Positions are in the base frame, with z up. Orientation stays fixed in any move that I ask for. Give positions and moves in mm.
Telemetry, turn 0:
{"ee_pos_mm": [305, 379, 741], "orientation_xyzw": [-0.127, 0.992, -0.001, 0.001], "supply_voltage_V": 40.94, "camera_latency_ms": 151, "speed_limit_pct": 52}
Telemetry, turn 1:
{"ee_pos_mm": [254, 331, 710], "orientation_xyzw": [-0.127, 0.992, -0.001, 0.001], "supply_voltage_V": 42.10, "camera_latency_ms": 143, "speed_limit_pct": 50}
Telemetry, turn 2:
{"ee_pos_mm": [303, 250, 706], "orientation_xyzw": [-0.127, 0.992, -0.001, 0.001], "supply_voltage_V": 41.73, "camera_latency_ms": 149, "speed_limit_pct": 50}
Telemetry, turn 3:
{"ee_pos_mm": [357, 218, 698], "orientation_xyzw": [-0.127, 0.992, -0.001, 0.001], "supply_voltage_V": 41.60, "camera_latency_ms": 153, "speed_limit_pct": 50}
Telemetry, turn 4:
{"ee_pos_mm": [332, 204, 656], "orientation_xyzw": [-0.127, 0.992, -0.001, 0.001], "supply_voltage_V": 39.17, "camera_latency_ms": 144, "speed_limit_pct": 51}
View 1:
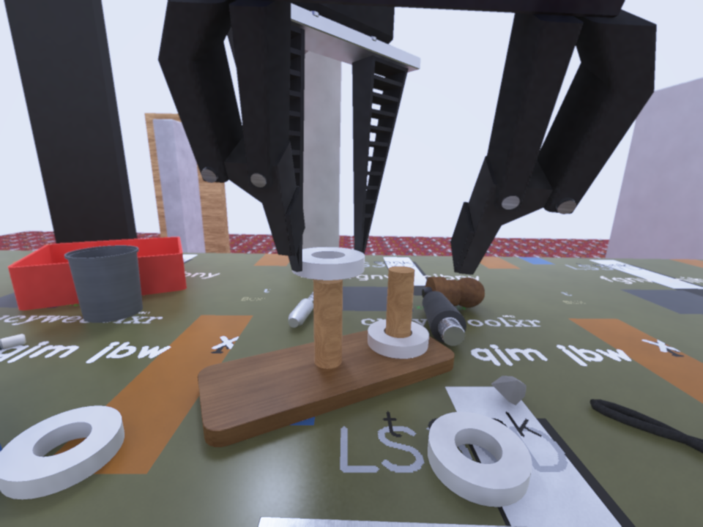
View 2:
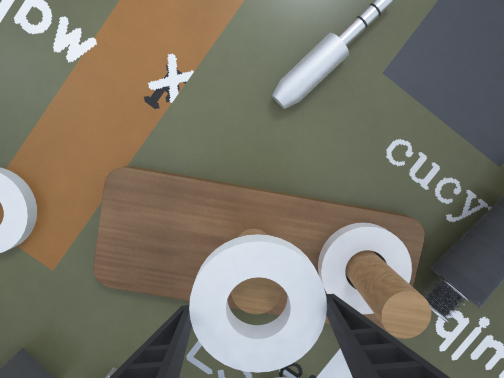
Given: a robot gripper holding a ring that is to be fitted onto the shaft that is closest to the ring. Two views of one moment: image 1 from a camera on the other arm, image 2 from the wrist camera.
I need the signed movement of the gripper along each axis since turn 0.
[27, -175, -85]

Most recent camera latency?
144 ms
